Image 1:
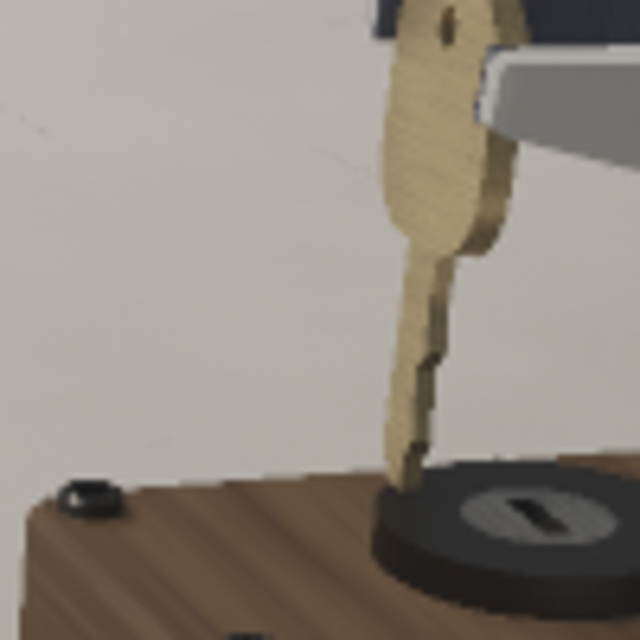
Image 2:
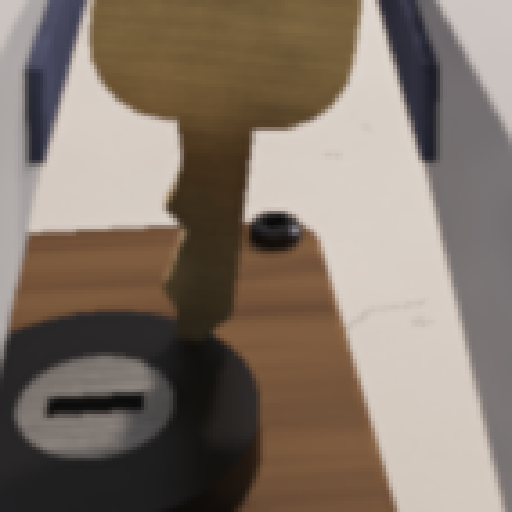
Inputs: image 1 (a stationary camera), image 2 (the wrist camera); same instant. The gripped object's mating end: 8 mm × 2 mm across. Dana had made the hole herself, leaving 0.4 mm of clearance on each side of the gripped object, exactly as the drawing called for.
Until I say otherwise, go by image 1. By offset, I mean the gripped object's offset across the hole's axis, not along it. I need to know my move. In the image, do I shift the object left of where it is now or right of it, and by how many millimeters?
Right of it, 12.3 mm

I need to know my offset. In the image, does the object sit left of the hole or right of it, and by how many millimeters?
Left of it, 12.3 mm

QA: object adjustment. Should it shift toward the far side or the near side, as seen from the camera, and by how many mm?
Near side, 3.7 mm

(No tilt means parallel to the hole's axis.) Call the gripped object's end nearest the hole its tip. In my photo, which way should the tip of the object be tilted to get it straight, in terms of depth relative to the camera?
Away from the camera

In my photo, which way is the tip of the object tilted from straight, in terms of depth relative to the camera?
Toward the camera

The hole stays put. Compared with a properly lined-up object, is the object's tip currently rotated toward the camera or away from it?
The tip is rotated 9° toward the camera.

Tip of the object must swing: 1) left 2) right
2
